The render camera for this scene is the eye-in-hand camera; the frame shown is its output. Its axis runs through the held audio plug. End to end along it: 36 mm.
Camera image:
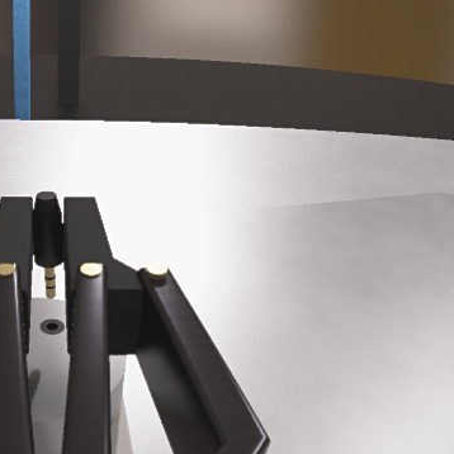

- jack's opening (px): (52, 326)
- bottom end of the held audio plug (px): (50, 296)
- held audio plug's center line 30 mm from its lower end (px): (47, 214)
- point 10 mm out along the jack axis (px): (52, 302)
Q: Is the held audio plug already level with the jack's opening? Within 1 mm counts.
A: no
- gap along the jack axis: 11.2 mm
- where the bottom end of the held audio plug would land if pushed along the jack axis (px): (50, 323)
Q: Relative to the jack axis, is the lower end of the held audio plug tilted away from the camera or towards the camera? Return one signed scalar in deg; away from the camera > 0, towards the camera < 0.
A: 0.7
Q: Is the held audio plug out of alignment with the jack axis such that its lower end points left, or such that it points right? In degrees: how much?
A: right, 2.2 degrees
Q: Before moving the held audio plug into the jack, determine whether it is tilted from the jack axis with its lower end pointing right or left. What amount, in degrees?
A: right, 2.2 degrees
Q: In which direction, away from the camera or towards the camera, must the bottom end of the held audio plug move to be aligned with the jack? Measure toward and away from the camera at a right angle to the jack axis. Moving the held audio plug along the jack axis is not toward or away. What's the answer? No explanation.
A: towards
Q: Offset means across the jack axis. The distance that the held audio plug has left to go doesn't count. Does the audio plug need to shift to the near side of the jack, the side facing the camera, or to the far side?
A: near
